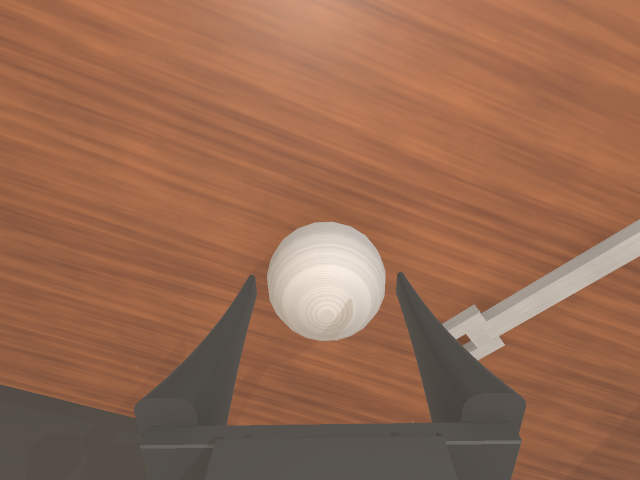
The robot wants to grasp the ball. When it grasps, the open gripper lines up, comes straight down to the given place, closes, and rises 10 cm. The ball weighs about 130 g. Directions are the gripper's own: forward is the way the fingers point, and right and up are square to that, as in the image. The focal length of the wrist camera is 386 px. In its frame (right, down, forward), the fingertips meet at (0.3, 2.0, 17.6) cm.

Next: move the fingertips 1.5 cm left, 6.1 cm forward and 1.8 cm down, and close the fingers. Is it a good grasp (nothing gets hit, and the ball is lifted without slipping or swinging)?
No.

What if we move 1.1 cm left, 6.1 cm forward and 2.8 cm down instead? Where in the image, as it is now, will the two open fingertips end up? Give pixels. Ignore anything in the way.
(257, 273) and (358, 271)

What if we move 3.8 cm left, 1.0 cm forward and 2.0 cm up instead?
(174, 237) and (312, 234)

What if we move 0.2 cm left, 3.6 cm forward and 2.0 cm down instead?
(265, 281) and (379, 279)

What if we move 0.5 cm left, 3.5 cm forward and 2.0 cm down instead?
(260, 283) and (374, 281)

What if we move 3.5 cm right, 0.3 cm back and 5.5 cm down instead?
(334, 379) and (460, 377)

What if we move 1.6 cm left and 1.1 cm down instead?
(225, 305) and (361, 303)

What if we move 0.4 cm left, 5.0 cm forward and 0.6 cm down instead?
(262, 248) and (373, 246)

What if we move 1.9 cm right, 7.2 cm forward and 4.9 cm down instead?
(307, 291) and (401, 289)
